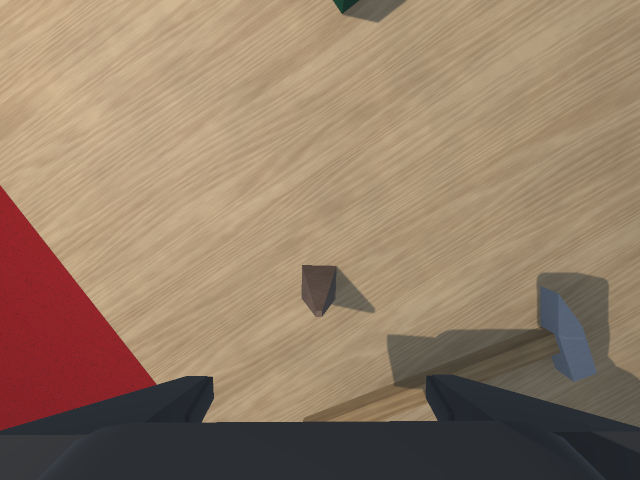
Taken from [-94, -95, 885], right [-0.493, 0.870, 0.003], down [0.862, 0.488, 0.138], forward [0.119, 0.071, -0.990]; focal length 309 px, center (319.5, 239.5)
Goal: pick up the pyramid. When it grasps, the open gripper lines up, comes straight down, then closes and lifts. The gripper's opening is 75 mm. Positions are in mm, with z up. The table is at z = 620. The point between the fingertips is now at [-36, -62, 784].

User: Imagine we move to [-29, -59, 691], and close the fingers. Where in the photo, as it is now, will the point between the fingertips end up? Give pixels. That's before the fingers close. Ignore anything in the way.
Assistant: [317, 310]

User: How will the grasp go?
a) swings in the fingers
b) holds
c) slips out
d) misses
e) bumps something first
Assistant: b

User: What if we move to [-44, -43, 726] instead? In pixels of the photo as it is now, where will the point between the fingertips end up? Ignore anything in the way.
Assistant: [356, 325]

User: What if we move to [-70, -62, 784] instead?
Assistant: [369, 305]

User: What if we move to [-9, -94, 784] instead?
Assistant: [204, 408]

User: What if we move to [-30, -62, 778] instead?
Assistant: [311, 390]

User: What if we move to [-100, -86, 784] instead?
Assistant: [350, 194]

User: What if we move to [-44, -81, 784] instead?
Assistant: [282, 343]

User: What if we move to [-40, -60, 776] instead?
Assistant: [330, 366]

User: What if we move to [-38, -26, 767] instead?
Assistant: [396, 396]
